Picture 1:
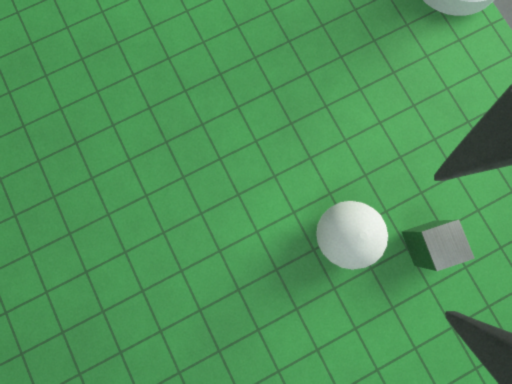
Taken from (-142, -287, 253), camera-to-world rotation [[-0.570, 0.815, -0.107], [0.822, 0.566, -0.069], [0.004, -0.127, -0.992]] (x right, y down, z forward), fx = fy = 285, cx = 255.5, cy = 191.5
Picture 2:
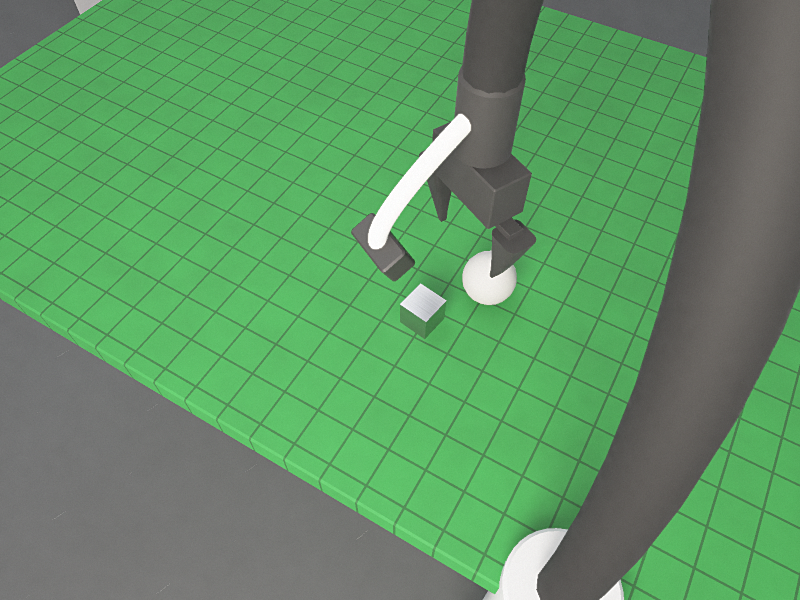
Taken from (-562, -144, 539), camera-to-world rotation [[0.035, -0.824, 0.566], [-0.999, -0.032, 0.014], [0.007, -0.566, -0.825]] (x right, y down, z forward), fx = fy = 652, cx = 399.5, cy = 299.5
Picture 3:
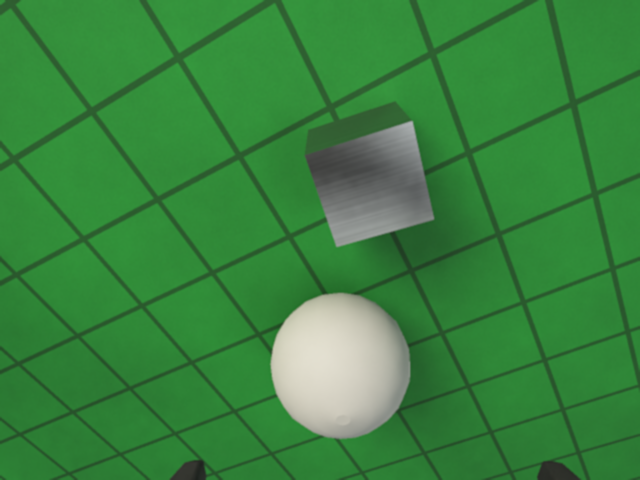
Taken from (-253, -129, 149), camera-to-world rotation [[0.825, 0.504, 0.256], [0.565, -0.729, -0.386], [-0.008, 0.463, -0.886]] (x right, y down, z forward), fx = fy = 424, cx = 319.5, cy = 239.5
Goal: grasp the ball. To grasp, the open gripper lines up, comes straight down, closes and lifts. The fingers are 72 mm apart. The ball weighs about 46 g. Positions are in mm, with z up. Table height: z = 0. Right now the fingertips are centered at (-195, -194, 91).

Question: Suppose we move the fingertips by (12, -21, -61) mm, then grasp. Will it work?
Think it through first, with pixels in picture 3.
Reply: Open fingertips: (248, 355) and (443, 355)
Their height above the table: 30 mm
Way in: clear.
The fingers overlap it by 22 mm from their tips.
Width at the pads: 50 mm
Once gripped, the pads press on it about 15° from head-on.
Weight: about 46 g
Center of mass: (340, 362), 7 mm horizontally from the middle of where it's gripped
The pads can hold that.
Answer: Yes
